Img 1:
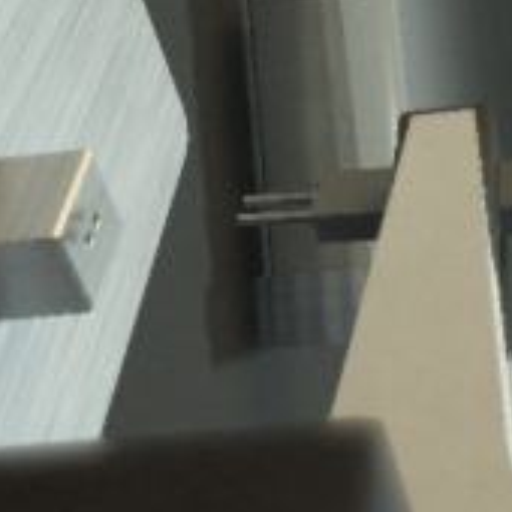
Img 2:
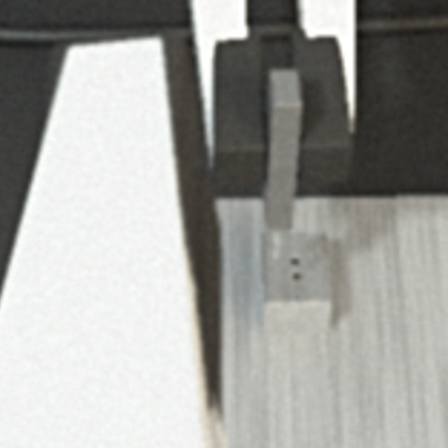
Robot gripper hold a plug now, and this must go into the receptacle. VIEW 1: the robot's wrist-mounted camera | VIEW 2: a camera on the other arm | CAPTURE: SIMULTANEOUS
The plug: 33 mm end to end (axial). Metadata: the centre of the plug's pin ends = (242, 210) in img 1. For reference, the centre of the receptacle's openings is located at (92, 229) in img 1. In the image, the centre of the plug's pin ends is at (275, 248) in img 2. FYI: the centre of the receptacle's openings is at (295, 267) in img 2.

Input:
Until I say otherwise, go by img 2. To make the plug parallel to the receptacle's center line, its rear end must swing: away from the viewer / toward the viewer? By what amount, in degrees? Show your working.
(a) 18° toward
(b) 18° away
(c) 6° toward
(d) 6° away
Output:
If it were straight, the plug would be seen about 32° from end-on
It's seen about 38° from end-on
Its rear end leans 38 - 32 = 6° away from the viewer, so its tip points toward the viewer
So: c
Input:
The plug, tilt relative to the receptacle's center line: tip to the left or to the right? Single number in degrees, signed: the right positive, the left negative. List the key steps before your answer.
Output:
Tip at (275, 248)
30 mm back along its center line: (284, 100)
If it were straight, that would be at (279, 120)
The difference has a component of 4.7 px to the right
At about 8.08 px/mm, that's 4.7 / 8.08 = 0.6 mm
Its rear end leans asin(0.6 / 30) = 1° that way, so its tip points to the left
So: -1
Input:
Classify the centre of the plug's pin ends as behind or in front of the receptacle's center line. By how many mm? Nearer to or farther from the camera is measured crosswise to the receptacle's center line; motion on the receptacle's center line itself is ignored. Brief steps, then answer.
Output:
Img 2: tip at (275, 248), receptacle at (295, 267)
Img 1: tip at (242, 210), receptacle at (92, 229)
Let g be the gap along the axis, d the offset away from img 2's camera, and s the offset to the right in img 2
s ≈ -3.0 mm
In img 2 it looks 2.4 mm out along the axis: 0.52 g + 0.85 d + 0.01 s = 2.4
In img 1 it looks 13.5 mm out along the axis: 0.92 g - 0.31 d - 0.23 s = 13.5
Solving: g = 12.3 mm, d = -4.7 mm
So: 4.7 mm in front
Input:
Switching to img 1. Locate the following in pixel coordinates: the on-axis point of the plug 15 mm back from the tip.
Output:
(395, 203)
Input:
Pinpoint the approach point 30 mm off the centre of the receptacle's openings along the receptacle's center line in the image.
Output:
(418, 196)
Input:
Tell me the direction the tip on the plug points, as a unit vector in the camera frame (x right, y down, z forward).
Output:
[-0.98, 0.05, 0.18]
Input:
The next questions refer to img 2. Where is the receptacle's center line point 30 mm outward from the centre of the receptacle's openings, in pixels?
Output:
(301, 147)
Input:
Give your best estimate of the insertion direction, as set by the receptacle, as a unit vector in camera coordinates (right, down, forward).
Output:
[0.01, 0.57, 0.82]
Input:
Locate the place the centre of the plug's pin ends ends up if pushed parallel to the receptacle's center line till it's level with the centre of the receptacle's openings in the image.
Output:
(273, 294)
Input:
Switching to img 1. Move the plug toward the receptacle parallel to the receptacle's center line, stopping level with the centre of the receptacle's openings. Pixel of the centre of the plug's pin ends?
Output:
(116, 223)
